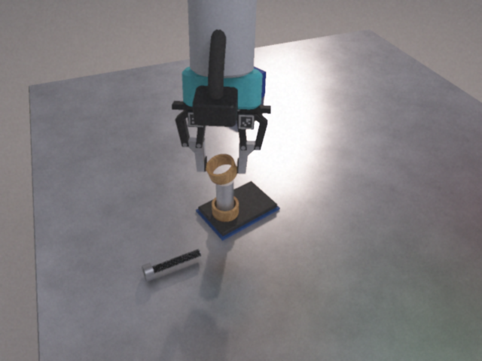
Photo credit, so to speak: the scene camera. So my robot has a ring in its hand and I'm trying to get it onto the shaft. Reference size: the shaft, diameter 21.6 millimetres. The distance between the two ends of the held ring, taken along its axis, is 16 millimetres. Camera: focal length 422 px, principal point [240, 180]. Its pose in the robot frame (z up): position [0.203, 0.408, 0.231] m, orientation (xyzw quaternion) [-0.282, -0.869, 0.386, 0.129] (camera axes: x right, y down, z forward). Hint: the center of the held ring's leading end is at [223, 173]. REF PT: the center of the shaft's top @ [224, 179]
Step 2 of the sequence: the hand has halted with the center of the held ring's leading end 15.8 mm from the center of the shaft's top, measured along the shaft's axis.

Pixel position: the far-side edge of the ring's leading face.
[223, 163]
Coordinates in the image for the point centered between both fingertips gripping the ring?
[221, 170]
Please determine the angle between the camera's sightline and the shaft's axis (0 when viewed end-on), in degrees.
48
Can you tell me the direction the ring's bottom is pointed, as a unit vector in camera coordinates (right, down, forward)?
[0.24, 0.63, 0.74]
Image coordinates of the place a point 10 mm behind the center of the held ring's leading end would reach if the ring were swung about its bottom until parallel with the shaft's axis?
[223, 166]
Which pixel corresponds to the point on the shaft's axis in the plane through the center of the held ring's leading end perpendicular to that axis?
[224, 169]
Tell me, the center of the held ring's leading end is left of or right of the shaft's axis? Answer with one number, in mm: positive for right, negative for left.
-0.7
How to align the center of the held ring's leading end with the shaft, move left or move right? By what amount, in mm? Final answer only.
0.7 mm right
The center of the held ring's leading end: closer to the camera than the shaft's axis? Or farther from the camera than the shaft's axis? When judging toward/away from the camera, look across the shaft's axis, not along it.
Closer
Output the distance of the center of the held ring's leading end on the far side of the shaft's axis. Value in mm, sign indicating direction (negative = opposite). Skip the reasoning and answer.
-6.9
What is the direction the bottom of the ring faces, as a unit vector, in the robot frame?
[-0.28, 0.04, -0.96]
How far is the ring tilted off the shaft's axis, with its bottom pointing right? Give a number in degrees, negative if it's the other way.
15
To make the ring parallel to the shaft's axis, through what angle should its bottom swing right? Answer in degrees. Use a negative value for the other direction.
-15
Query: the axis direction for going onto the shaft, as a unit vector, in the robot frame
[0.00, 0.00, -1.00]
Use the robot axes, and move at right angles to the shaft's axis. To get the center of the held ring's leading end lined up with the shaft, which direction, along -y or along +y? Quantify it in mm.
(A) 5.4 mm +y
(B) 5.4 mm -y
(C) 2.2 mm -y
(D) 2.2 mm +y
B
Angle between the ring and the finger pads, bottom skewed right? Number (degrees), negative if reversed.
14
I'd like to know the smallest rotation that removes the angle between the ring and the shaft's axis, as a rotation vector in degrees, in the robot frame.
[-2, -16, 0]
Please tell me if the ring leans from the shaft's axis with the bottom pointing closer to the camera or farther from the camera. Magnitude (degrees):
7° farther
